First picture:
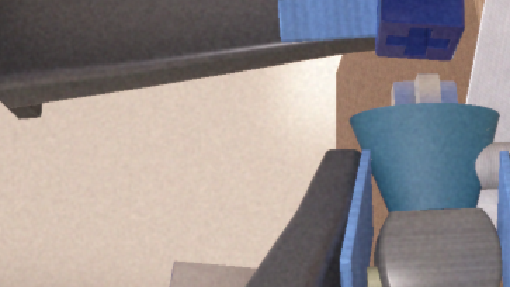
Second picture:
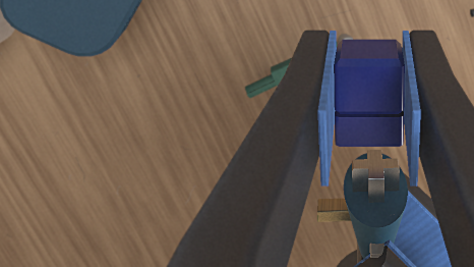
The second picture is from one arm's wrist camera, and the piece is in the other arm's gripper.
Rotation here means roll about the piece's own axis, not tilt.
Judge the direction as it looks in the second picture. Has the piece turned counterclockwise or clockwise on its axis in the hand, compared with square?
Counterclockwise
